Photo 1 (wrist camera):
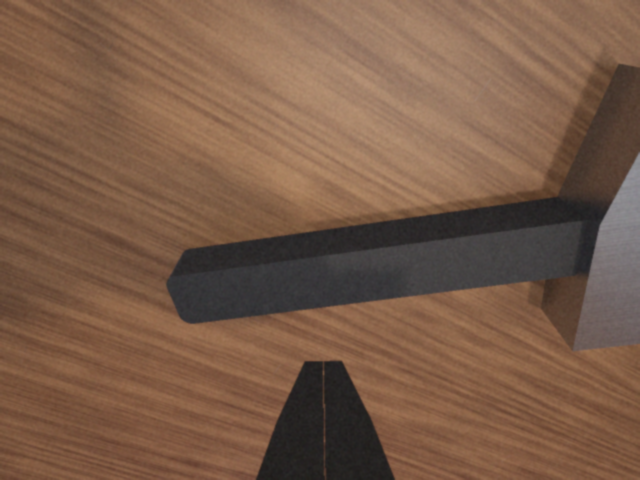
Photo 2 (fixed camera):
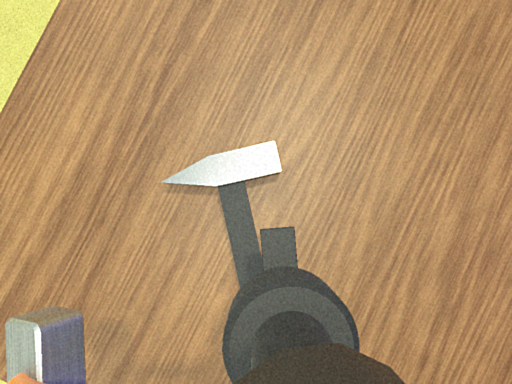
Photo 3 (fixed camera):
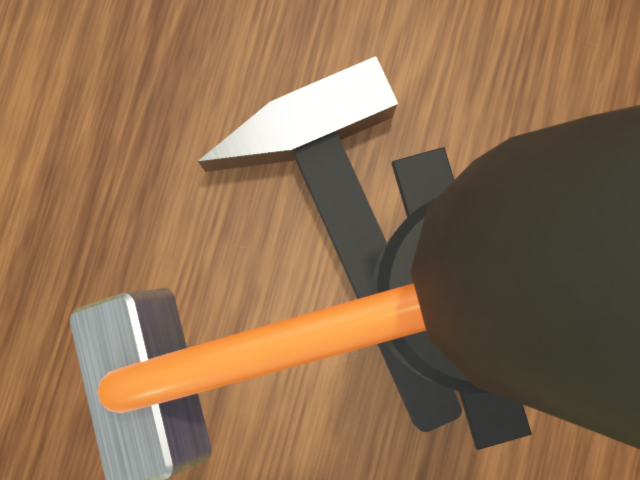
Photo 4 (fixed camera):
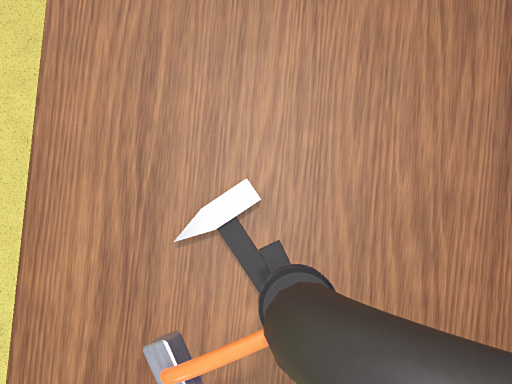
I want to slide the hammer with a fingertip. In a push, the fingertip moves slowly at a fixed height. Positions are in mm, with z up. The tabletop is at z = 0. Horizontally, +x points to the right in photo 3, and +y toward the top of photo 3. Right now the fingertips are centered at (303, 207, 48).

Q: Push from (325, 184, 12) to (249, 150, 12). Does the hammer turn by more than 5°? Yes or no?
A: Yes
